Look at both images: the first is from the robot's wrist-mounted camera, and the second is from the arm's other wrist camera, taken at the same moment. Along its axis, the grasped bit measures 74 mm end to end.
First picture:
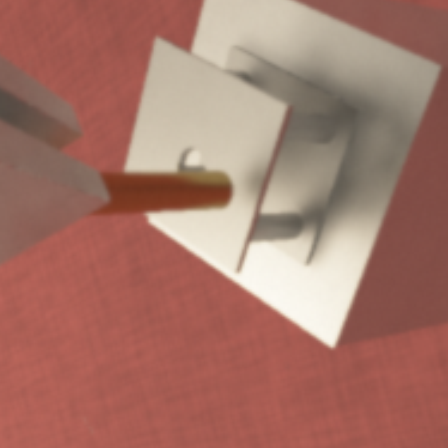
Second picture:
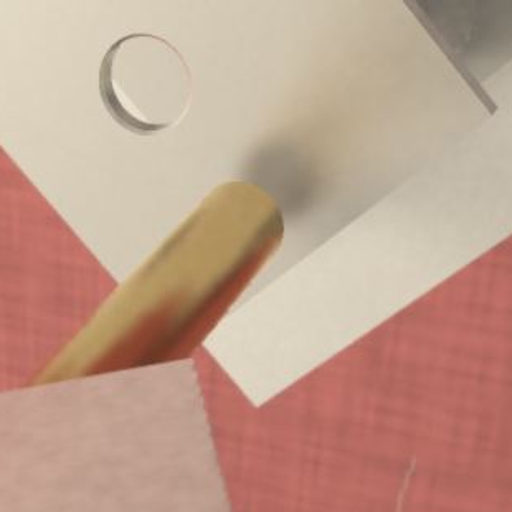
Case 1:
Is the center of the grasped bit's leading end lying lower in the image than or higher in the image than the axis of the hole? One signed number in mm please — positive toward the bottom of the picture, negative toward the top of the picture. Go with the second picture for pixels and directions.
6.7
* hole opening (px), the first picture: [191, 168]
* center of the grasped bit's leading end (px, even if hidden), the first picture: [222, 190]
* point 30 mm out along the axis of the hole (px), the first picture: [49, 169]
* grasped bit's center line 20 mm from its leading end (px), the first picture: [129, 192]
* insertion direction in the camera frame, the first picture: [0.71, -0.20, 0.68]
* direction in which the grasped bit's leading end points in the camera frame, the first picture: [0.71, -0.20, 0.68]
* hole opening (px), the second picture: [144, 85]
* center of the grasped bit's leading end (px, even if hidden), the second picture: [242, 222]
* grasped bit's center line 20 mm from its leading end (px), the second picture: [126, 353]
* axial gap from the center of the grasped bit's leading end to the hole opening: 3.4 mm
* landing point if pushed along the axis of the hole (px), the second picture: [259, 203]
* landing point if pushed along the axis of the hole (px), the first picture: [236, 189]
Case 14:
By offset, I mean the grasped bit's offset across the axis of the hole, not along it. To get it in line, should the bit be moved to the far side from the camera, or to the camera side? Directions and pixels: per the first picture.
To the far side from the camera, 10.8 mm.
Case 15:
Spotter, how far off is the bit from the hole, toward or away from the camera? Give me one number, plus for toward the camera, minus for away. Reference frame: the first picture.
+10.8 mm
